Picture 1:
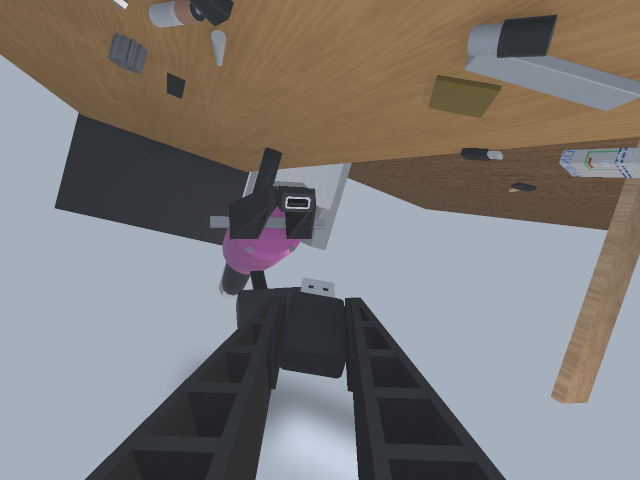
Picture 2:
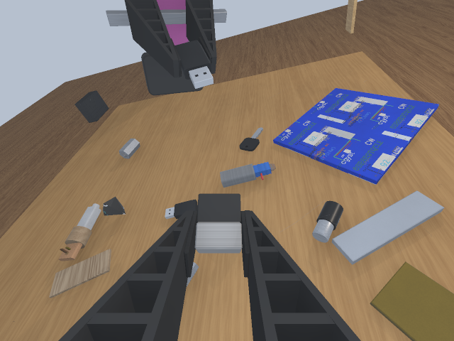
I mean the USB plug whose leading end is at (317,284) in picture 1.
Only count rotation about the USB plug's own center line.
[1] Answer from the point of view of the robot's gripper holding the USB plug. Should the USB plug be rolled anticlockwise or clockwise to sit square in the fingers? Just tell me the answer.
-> anticlockwise

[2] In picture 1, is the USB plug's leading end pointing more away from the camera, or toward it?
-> away

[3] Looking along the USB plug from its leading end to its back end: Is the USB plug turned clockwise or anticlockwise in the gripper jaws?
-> anticlockwise

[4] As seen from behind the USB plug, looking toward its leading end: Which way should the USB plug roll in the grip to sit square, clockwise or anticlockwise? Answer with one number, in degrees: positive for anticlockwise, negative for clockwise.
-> +11
